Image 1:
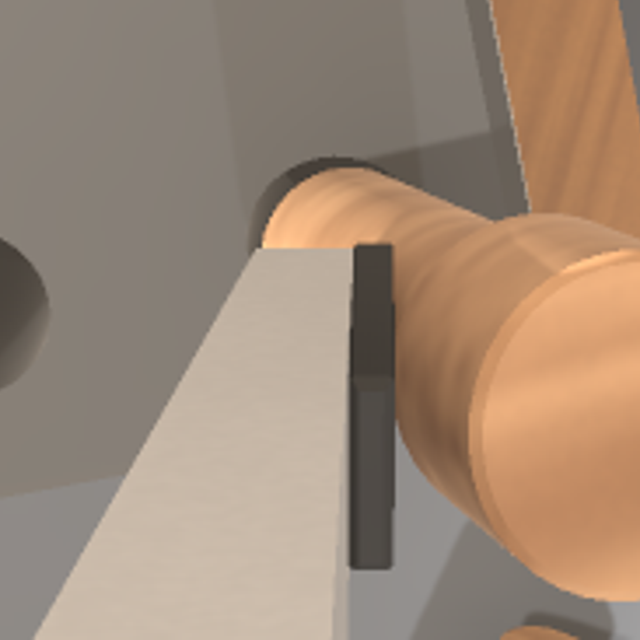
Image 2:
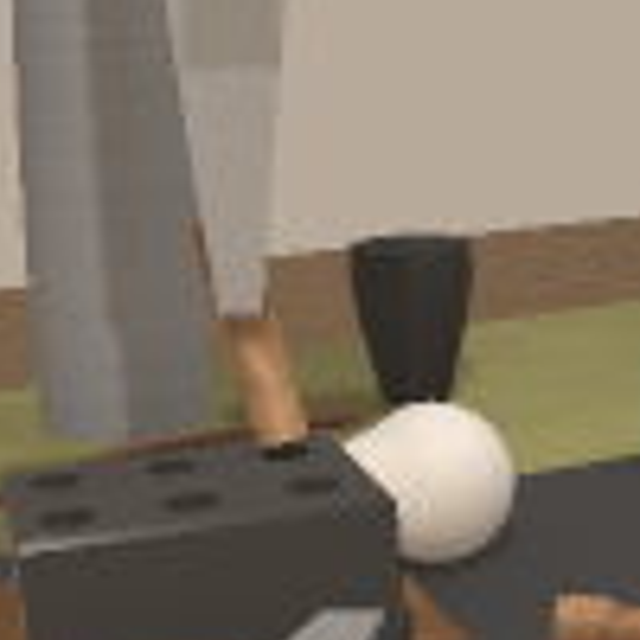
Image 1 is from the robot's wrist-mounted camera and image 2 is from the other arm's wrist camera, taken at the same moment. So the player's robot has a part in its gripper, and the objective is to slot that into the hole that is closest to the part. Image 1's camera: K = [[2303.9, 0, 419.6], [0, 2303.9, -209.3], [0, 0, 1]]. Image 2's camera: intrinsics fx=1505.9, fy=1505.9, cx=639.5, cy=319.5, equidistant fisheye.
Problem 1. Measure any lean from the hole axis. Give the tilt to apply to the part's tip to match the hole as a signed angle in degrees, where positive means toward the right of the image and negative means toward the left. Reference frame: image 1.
+14.7°
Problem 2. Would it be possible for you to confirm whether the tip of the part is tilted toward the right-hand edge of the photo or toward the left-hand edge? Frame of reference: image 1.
It is tilted toward the left-hand edge.
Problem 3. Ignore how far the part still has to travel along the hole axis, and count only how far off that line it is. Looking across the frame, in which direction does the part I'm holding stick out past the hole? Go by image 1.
To the right.
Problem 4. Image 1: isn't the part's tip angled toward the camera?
no
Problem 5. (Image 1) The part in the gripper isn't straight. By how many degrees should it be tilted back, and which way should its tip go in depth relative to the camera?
13.2°, tip toward the camera
